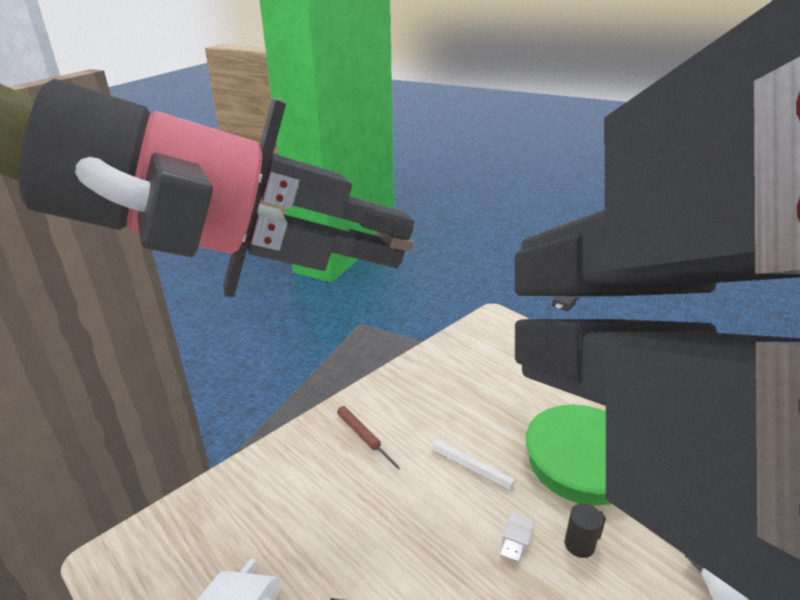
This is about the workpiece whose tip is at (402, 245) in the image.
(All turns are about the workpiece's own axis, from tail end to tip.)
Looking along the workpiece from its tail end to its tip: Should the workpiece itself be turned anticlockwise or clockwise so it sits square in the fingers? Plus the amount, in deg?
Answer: anticlockwise, 6°
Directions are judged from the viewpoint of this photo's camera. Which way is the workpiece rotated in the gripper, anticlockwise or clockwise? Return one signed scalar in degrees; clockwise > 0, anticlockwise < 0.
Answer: -6
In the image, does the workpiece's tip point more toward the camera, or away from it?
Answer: toward
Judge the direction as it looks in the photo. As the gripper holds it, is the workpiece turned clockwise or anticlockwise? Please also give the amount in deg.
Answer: anticlockwise, 6°
